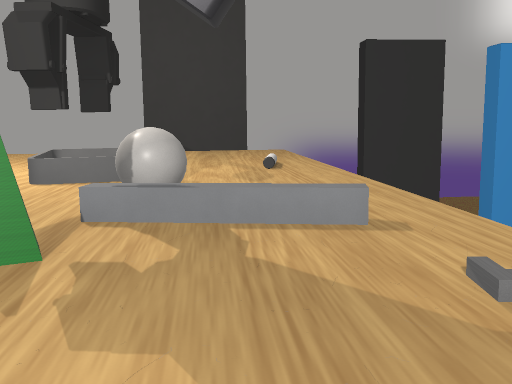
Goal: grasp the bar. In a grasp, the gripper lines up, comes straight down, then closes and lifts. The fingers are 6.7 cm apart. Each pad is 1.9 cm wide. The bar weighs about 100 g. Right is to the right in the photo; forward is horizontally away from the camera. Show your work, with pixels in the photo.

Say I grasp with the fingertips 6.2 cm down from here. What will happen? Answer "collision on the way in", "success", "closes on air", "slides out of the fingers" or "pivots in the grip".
Open fingertips: (59, 209) and (99, 194)
Their height above the table: 1.4 cm
Way in: clear.
The fingers overlap it by 1.0 cm from their tips.
Width at the pads: 2.3 cm
Once gripped, the pads press on it head-on.
Weight: about 100 g
Center of mass: (222, 202), 9.5 cm horizontally from the middle of where it's gripped
The pads can hold that.
Answer: success
